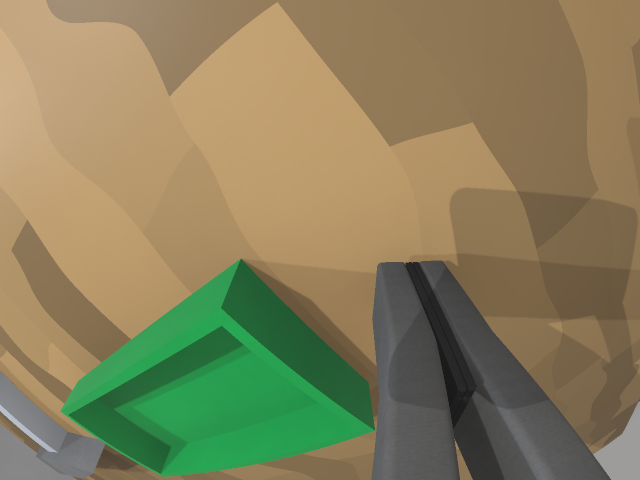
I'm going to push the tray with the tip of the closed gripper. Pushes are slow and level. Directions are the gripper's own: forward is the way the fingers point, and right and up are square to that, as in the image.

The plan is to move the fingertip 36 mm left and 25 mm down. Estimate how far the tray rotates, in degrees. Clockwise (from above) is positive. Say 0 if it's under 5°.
0
